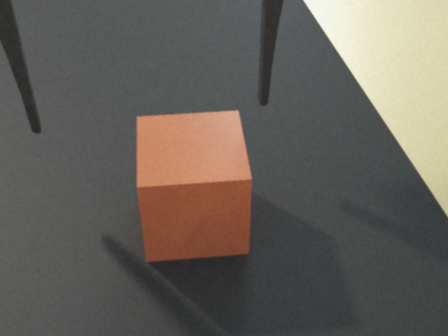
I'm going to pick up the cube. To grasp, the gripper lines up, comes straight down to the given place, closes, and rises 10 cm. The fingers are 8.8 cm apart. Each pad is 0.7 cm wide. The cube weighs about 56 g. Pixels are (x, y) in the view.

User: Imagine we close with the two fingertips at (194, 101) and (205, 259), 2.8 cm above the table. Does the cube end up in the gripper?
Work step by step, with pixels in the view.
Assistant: Way in: clear.
The fingers overlap it by 1.1 cm from their tips.
Width at the pads: 3.9 cm
Once gripped, the pads press on it head-on.
Weight: about 56 g
Center of mass: (192, 185), 0.3 cm horizontally from the middle of where it's gripped
The pads can hold that.
Answer: Yes
